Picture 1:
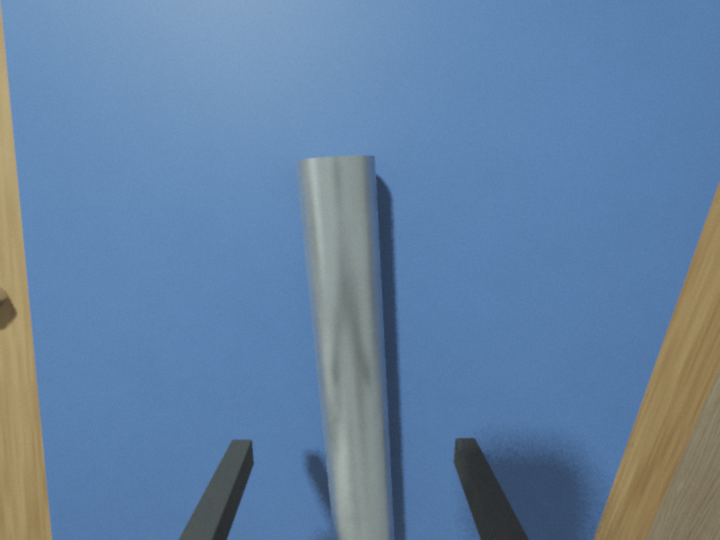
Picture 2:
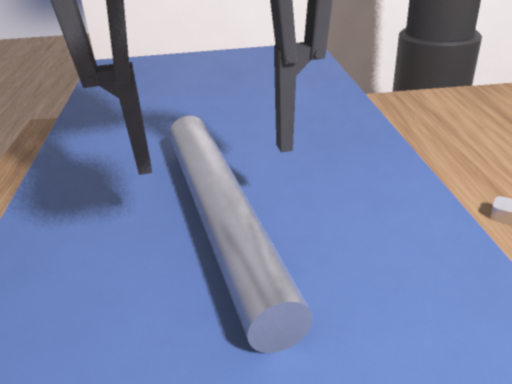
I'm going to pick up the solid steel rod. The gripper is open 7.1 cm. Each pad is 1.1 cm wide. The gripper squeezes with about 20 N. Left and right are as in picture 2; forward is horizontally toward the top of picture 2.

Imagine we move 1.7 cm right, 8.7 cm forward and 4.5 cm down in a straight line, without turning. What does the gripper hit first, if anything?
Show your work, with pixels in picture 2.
Path of the gripper's tip: [216, 158] to [252, 154]
Height above the table: 4.4 cm to -0.1 cm
After 5.2 cm, a finger hits the solid steel rod at [183, 160].
Answer: The solid steel rod
